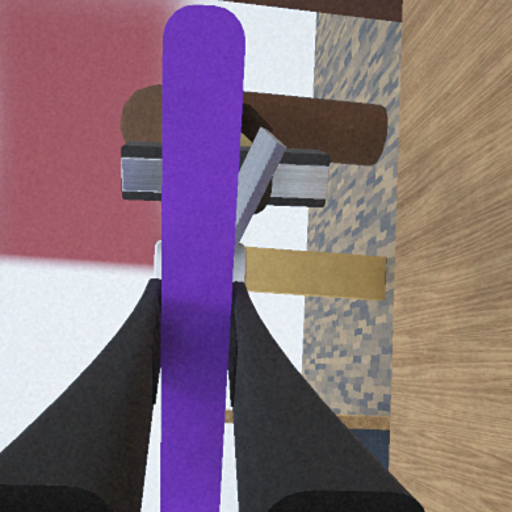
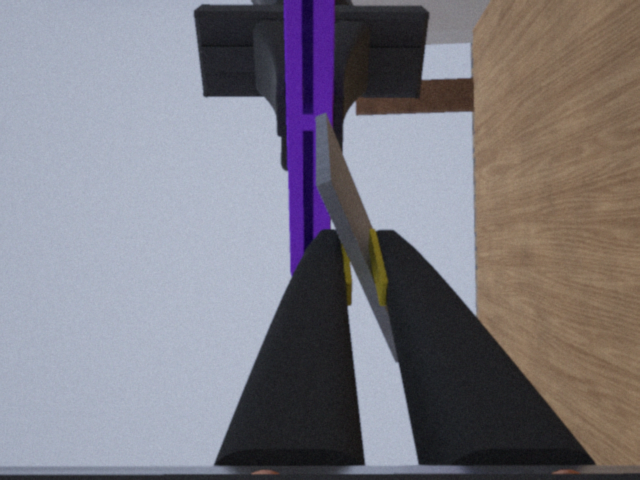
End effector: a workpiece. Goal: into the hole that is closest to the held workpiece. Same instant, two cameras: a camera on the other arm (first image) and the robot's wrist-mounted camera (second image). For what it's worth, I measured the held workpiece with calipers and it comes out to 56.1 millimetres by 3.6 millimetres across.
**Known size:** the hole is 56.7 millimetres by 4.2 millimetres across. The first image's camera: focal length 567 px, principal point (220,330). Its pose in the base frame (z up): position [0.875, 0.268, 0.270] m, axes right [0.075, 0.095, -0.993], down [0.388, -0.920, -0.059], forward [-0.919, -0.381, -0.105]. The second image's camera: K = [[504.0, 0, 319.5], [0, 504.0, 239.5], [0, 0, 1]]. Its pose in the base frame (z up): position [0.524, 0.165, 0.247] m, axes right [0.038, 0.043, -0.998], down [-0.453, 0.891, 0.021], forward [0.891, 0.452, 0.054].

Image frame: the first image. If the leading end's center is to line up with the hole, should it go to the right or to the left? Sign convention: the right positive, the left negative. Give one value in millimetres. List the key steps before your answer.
Leading end at (242,224), hole at (197,189)
Gap along the axis ≈ 27.7 mm
Pushed straight in, it lands at (249,244)
Its miss has a component of 51.8 px to the right
Scale that way ≈ 3.52 px/mm
Offset = 51.8 / 3.52 = 14.7 mm
So: -14.7
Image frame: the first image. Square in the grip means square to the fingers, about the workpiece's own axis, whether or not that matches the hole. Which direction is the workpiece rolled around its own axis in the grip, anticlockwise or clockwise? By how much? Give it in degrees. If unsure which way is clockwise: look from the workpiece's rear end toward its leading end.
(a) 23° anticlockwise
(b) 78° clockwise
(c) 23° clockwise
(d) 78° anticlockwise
a
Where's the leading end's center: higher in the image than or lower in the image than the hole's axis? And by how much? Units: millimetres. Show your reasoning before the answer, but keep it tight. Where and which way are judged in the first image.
Leading end at (242,224), hole at (197,189)
Gap along the axis ≈ 27.7 mm
Pushed straight in, it lands at (249,244)
Its miss has a component of 55.8 px toward the bottom of the picture
Scale that way ≈ 3.53 px/mm
Offset = 55.8 / 3.53 = 15.8 mm
So: lower, 15.8 mm
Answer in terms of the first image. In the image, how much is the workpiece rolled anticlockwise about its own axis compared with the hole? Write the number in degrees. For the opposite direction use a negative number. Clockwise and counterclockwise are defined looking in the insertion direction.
+23
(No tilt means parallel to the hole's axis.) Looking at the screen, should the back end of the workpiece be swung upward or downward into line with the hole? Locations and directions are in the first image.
downward
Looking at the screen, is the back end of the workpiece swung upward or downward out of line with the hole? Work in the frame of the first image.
upward
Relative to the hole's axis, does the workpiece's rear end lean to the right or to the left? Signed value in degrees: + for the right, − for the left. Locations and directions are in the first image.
0
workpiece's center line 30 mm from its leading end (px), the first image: (237,205)
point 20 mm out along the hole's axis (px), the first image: (197,179)
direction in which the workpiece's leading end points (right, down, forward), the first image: [0.03, 0.41, -0.91]
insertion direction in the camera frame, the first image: [0.03, 0.38, -0.92]
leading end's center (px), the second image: (351,189)
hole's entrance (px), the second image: (308,199)
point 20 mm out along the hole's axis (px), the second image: (307,219)
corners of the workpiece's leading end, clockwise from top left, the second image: (315,116), (325,112), (382,252), (373,255)
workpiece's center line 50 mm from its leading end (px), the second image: (364,265)
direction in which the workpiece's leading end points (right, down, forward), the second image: [-0.01, -0.48, 0.88]
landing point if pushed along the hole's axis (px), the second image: (347,163)
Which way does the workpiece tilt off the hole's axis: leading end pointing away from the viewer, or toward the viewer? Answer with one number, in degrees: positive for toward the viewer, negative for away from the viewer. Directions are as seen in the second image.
+2
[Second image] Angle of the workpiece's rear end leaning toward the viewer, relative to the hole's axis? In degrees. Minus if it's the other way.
-2
